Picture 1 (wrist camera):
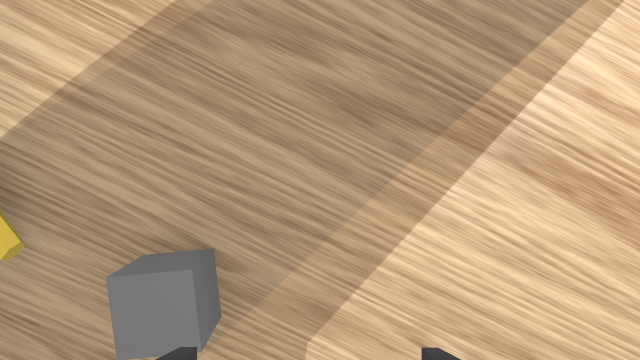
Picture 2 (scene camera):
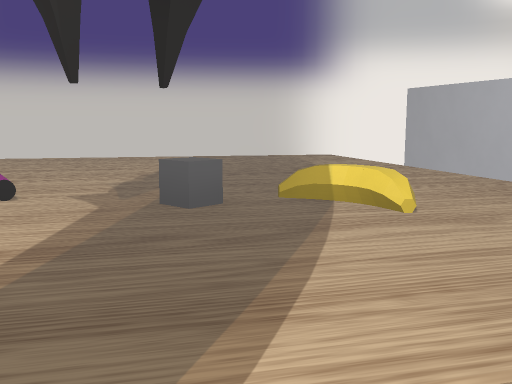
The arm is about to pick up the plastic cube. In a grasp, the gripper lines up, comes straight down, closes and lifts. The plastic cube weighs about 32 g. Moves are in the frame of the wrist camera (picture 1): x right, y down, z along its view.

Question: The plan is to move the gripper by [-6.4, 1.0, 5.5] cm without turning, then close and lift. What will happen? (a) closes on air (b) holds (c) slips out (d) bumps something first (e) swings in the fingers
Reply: b

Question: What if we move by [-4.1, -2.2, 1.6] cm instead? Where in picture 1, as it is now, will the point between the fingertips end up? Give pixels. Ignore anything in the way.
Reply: [175, 257]

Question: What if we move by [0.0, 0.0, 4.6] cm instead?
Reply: [313, 299]

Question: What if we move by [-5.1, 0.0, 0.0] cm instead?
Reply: [112, 354]

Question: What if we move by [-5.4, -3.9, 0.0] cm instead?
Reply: [100, 204]
